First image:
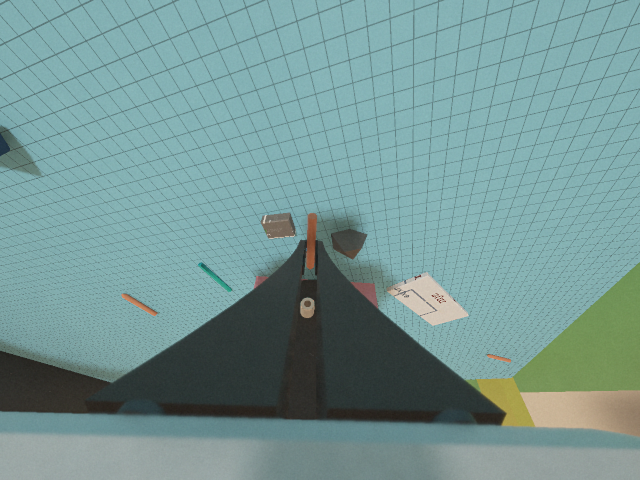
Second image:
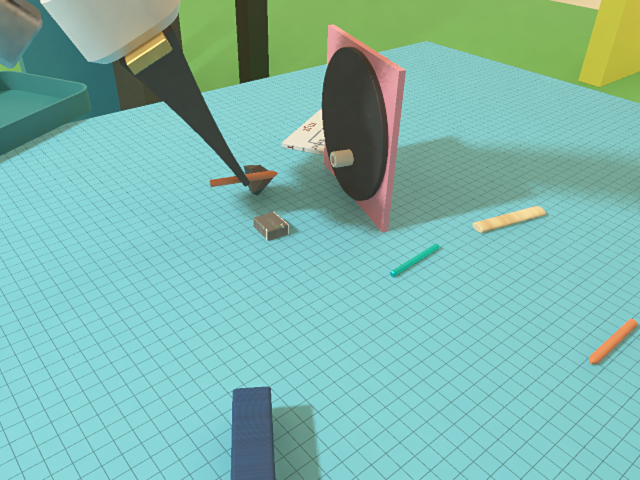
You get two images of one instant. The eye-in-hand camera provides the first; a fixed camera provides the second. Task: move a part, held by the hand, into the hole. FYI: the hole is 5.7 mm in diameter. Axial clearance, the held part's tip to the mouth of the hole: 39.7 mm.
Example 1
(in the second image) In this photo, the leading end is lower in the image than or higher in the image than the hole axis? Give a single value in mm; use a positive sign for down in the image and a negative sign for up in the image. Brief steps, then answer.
Leading end at (277, 173), hole at (332, 159)
Gap along the axis ≈ 39.7 mm
Pushed straight in, it lands at (332, 165)
Its miss has a component of 5.1 px down in the image
Scale that way ≈ 1.46 px/mm
Offset = 5.1 / 1.46 = 3.5 mm
Answer: 3.5
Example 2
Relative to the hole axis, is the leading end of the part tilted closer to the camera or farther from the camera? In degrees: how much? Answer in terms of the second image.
0°
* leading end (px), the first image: (310, 268)
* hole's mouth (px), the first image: (307, 303)
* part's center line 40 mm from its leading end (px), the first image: (312, 223)
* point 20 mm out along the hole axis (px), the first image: (308, 289)
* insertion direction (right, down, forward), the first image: [-0.06, 0.68, 0.73]
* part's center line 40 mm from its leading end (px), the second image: (218, 182)
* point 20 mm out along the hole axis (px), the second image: (305, 163)
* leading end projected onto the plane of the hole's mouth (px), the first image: (308, 298)
